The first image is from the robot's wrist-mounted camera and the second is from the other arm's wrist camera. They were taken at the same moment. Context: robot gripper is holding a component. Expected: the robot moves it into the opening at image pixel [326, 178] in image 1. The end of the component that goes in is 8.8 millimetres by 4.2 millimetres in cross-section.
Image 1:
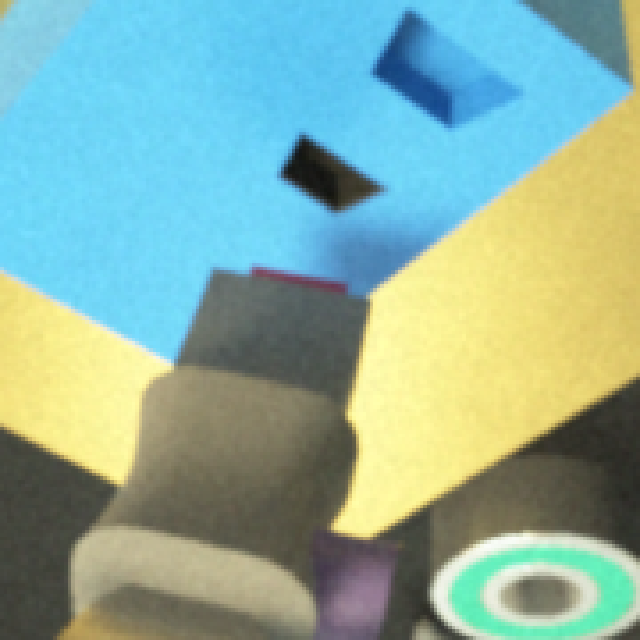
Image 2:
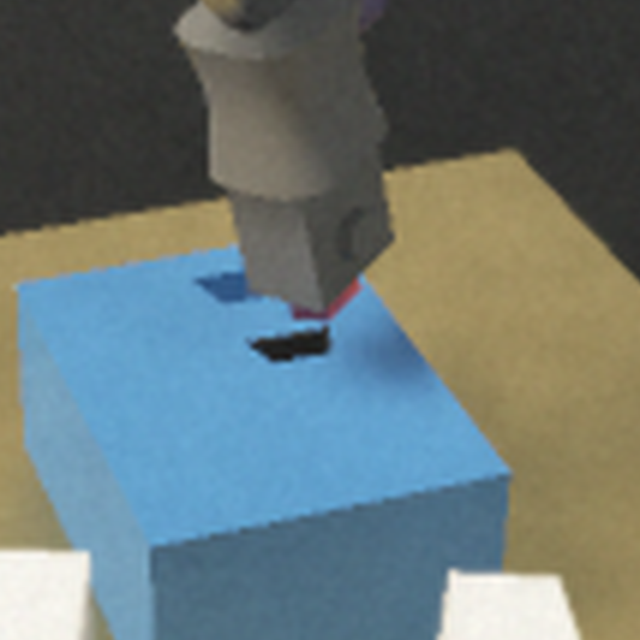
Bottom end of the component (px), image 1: (298, 291)
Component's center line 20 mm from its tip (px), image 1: (246, 444)
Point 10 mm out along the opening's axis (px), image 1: (321, 257)
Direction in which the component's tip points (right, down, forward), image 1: [0.30, -0.71, 0.64]
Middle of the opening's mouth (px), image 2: (294, 345)
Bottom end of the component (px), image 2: (330, 302)
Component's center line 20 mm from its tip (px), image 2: (299, 153)
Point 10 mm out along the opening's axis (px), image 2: (296, 271)
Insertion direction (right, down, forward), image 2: [0.01, 0.84, 0.54]
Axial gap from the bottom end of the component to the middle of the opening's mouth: 8.8 mm
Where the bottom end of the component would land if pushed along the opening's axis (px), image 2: (327, 368)
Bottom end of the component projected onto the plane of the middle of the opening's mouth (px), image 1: (303, 223)
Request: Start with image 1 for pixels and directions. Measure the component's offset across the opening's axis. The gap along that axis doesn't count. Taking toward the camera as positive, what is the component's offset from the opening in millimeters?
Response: -5.5 mm
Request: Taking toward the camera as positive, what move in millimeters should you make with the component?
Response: 5.5 mm
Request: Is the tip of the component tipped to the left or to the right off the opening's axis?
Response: Right
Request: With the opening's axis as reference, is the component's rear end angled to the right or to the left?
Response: Left
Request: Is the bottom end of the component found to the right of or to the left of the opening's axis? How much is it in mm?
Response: 1.8 mm left
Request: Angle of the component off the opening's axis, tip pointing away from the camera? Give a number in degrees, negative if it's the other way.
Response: 7
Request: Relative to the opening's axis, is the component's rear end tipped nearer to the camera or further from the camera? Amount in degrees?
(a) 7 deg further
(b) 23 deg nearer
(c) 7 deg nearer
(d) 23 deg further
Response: c
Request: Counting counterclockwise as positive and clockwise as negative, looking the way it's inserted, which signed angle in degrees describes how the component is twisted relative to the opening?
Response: 34°
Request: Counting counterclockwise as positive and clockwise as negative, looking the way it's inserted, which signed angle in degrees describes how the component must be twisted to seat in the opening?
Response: -34°
